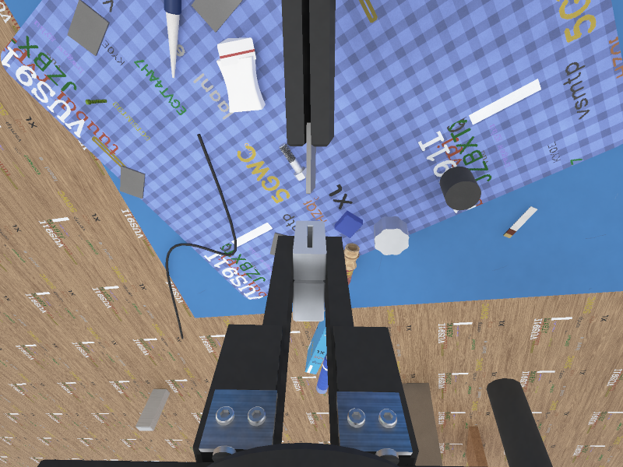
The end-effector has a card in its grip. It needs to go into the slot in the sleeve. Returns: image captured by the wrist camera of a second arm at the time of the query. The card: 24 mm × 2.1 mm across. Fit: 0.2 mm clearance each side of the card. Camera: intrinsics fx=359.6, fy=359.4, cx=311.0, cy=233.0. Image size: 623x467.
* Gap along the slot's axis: 19 mm
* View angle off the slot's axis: 64°
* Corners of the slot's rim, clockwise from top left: (307, 225), (312, 225), (312, 247), (307, 247)
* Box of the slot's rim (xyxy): [307, 225, 312, 247]
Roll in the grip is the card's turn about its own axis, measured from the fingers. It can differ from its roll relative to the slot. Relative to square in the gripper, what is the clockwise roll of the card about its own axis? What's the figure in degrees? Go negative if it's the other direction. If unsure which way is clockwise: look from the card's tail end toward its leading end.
-3
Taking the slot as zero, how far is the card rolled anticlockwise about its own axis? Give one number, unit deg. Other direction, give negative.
-6
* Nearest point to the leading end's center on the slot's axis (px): (310, 199)
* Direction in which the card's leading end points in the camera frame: [-0.01, 0.97, 0.24]
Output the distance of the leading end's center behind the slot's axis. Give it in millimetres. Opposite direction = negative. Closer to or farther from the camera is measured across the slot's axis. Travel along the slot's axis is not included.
13
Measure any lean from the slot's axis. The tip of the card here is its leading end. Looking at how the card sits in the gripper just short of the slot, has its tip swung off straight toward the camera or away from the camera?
Its tip has swung 11° toward the camera.
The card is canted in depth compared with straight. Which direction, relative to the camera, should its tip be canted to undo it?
Away from the camera
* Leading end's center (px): (311, 190)
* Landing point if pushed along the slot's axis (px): (310, 225)
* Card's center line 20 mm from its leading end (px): (311, 149)
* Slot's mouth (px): (309, 235)
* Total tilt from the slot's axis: 11°
